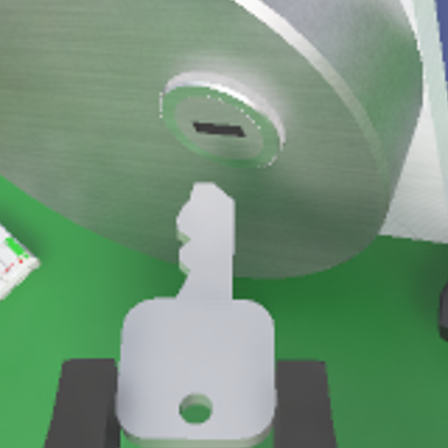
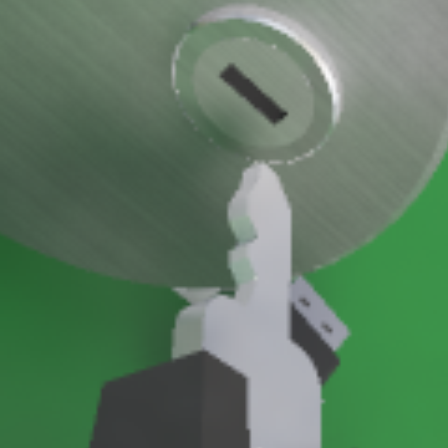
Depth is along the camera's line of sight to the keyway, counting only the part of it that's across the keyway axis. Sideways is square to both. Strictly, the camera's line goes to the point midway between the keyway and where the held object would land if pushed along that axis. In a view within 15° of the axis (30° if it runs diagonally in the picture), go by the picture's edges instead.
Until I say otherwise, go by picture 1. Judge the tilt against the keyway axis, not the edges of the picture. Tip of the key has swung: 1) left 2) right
1
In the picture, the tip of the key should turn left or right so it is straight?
right
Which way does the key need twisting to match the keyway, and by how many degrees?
Counterclockwise, 19°
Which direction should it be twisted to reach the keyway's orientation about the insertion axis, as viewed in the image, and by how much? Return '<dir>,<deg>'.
counterclockwise,19
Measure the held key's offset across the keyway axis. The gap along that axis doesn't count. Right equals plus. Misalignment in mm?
2 mm
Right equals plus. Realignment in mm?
-2 mm
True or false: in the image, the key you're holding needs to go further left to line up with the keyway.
True
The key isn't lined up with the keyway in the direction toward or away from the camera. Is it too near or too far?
Too near
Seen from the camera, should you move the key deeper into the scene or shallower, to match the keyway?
Deeper
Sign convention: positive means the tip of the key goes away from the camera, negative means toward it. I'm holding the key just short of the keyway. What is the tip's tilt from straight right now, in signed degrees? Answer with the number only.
11
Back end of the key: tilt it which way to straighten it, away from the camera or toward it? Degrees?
Away from the camera, 11°
